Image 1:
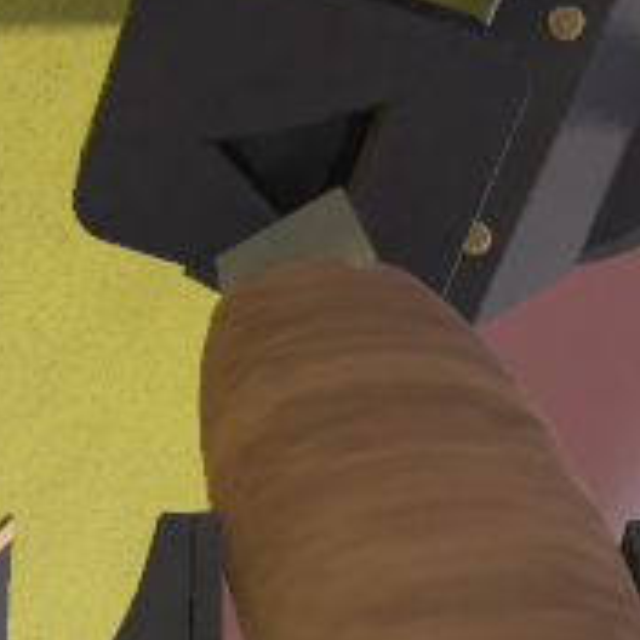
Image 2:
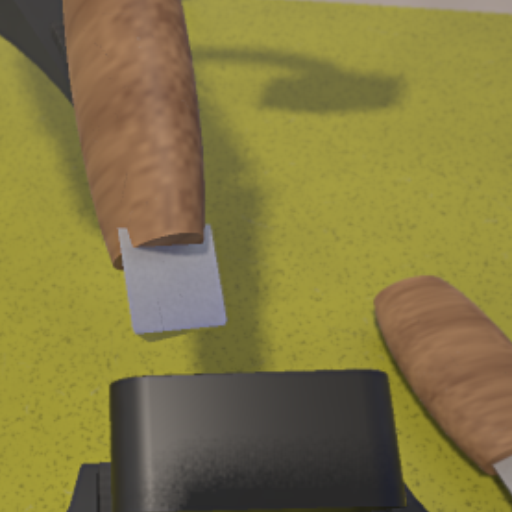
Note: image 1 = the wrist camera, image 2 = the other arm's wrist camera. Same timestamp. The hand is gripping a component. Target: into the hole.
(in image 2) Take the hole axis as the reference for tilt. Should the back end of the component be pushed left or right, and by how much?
Right, 6°

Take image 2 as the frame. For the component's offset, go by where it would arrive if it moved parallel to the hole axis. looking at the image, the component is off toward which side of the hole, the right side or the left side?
the left side

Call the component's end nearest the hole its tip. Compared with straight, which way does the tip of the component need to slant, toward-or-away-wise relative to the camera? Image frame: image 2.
Toward the camera
